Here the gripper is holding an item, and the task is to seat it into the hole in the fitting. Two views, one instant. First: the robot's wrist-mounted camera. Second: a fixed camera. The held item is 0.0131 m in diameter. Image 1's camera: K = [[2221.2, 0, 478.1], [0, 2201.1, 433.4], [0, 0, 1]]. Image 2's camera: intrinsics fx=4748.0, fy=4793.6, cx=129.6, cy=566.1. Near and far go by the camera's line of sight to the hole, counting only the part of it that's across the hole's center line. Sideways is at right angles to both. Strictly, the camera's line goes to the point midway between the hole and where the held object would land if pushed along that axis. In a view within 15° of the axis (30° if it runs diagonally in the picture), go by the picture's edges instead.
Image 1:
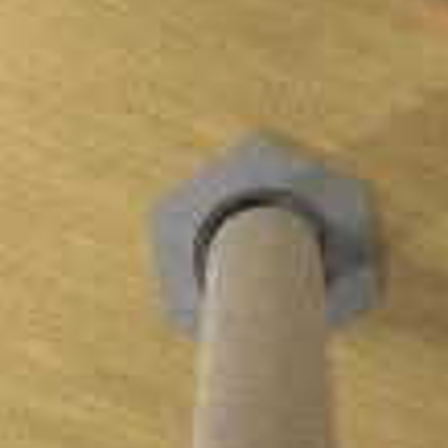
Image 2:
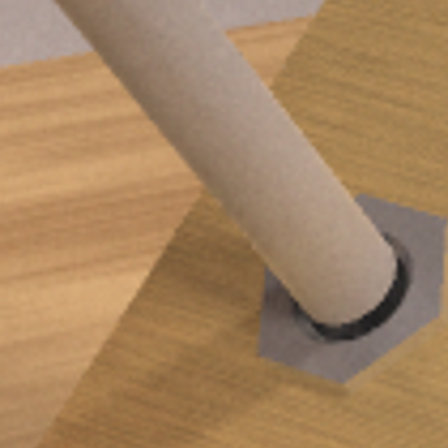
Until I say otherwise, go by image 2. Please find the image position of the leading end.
[348, 279]
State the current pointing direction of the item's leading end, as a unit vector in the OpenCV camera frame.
[0.47, 0.51, 0.72]
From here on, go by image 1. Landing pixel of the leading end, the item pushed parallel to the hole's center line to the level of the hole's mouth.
[265, 259]
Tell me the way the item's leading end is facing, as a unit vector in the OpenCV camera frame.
[-0.09, -0.36, 0.93]
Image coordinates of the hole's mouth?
[264, 256]
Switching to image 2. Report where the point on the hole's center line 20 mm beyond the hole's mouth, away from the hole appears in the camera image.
[280, 194]
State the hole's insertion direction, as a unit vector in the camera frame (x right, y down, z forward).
[0.46, 0.51, 0.72]
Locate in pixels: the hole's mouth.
[352, 287]
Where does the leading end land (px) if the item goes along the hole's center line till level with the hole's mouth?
[352, 285]
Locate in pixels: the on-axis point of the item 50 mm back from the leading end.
[159, 40]
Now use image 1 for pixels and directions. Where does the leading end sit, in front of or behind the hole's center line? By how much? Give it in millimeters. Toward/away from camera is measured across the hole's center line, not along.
0 mm
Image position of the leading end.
[265, 262]
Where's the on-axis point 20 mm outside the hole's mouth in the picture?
[264, 311]
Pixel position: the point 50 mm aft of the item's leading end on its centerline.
[266, 417]
